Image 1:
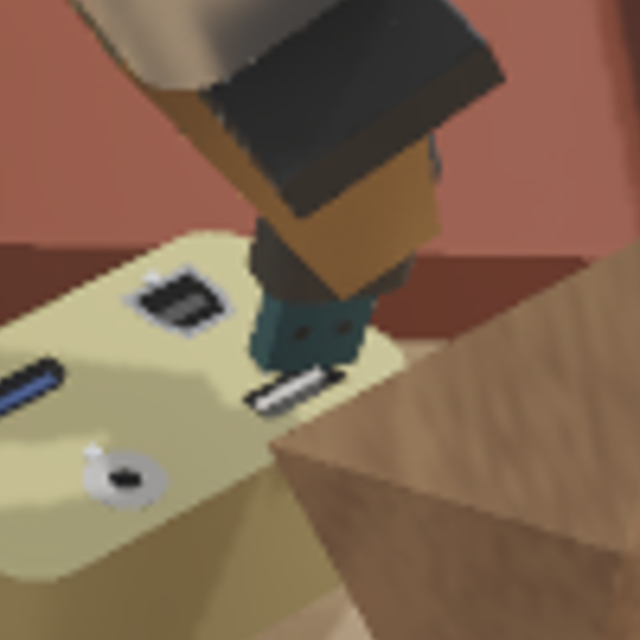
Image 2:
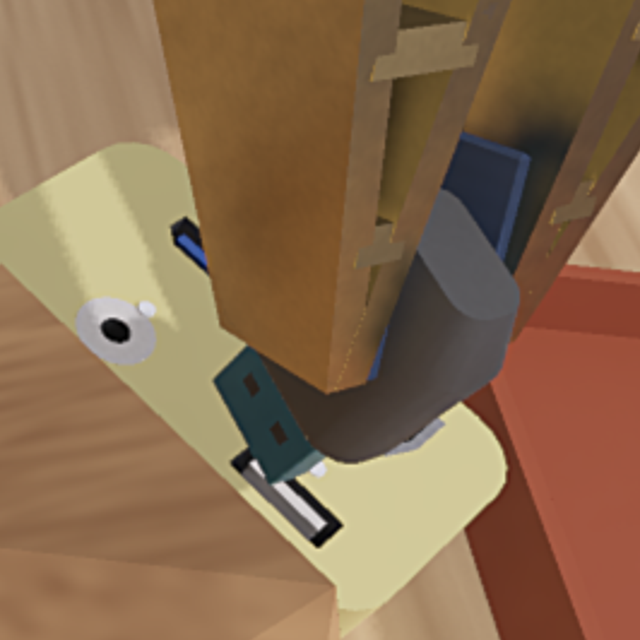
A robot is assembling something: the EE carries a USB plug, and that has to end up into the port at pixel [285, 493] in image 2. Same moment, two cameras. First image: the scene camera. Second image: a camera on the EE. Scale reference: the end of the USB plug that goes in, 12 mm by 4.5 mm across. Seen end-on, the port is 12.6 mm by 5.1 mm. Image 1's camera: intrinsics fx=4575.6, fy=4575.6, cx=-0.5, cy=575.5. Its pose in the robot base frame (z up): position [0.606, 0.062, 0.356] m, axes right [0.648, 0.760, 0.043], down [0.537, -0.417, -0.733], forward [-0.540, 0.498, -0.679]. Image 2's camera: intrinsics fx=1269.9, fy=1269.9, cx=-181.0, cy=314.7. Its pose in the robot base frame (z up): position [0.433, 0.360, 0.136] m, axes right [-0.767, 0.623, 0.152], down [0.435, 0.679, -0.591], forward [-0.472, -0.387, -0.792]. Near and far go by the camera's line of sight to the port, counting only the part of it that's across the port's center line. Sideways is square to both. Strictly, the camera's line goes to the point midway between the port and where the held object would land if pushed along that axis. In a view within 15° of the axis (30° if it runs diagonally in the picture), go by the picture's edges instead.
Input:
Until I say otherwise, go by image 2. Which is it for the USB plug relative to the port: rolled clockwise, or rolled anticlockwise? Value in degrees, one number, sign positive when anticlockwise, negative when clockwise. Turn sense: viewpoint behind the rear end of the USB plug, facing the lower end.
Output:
-17
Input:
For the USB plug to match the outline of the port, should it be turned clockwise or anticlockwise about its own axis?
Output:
Anticlockwise
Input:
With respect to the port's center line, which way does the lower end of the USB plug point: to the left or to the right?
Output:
Left
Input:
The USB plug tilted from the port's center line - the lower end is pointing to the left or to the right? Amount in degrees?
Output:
Left, 6 degrees
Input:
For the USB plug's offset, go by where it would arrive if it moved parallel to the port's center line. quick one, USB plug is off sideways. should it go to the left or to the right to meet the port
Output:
to the right
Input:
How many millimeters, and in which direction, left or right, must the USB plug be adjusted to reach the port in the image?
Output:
6 mm, right
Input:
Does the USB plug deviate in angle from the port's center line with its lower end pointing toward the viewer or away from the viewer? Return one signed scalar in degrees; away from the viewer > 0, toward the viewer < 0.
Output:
5
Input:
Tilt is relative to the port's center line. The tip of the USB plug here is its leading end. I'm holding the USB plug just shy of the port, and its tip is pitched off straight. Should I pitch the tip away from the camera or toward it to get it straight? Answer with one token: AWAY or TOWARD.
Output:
TOWARD
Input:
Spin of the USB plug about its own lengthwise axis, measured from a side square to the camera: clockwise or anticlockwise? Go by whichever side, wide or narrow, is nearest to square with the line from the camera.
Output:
Clockwise
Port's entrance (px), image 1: [295, 387]
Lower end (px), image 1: [301, 357]
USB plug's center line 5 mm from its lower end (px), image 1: [311, 322]
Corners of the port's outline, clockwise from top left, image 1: [238, 398], [320, 354], [351, 377], [269, 422]
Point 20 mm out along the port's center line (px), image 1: [310, 248]
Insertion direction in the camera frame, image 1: [-0.04, 0.73, 0.68]
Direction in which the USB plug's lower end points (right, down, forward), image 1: [-0.18, 0.73, 0.66]
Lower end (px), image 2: [257, 426]
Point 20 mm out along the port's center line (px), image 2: [379, 392]
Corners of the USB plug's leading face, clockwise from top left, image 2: [209, 380], [246, 369], [305, 474], [268, 487]
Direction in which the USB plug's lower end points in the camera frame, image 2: [-0.16, 0.48, 0.87]
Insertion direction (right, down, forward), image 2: [-0.15, 0.59, 0.79]
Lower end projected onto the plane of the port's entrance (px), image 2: [212, 481]
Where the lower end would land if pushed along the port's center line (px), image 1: [292, 434]
